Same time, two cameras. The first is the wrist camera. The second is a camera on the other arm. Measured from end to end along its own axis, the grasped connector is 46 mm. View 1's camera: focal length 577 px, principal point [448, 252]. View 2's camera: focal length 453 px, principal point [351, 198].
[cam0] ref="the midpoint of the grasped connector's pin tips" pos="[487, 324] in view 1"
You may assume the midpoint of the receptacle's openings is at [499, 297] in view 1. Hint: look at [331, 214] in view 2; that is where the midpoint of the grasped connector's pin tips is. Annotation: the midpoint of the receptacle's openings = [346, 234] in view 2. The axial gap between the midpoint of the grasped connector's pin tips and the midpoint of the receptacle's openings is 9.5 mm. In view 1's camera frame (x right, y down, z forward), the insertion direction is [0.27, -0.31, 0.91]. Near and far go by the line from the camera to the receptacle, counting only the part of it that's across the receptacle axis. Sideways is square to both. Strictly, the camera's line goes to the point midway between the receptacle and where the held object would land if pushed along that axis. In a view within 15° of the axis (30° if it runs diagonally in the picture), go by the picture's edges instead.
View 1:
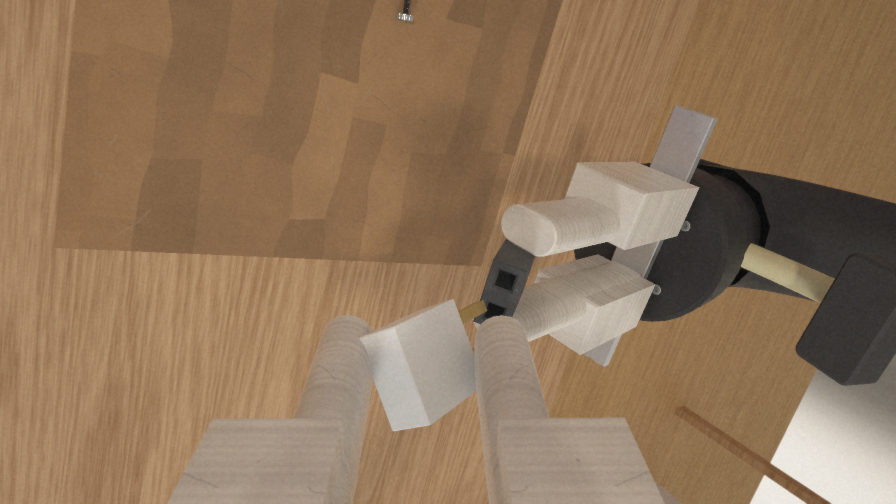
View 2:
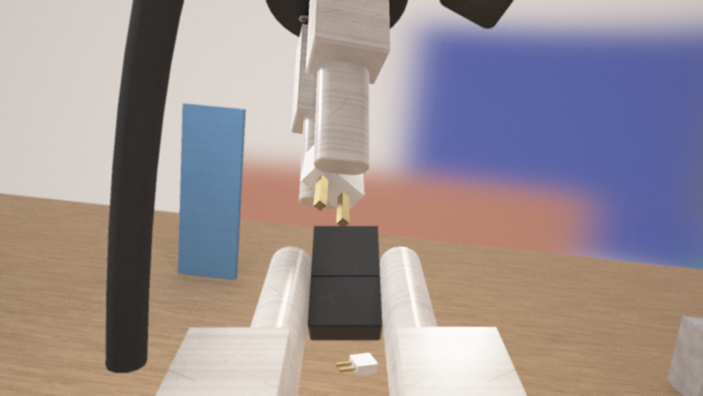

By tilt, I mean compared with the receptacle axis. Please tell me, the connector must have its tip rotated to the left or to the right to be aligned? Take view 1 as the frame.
To the left.

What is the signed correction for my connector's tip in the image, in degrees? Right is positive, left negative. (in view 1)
-18°

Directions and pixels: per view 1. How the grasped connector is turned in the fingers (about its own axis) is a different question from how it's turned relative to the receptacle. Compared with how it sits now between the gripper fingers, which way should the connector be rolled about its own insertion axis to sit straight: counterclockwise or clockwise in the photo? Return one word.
clockwise

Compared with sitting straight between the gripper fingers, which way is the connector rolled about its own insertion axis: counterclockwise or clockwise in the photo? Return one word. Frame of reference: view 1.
counterclockwise

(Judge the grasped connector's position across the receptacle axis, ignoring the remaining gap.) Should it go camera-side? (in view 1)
Yes.

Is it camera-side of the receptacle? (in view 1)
No.

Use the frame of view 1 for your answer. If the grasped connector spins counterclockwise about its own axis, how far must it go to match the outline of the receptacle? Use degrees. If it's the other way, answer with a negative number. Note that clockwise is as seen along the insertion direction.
-43

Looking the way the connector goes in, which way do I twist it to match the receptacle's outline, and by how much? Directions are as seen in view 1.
Clockwise, 43°
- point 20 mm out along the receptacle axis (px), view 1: [486, 323]
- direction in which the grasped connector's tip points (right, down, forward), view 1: [0.56, -0.19, 0.81]
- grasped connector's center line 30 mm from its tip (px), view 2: [333, 177]
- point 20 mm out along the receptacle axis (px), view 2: [346, 193]
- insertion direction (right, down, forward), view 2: [0.00, 0.77, -0.64]
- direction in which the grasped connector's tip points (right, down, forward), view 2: [0.01, 0.52, -0.85]
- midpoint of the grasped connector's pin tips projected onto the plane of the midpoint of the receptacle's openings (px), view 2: [330, 234]
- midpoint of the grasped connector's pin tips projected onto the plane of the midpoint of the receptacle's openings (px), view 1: [493, 312]
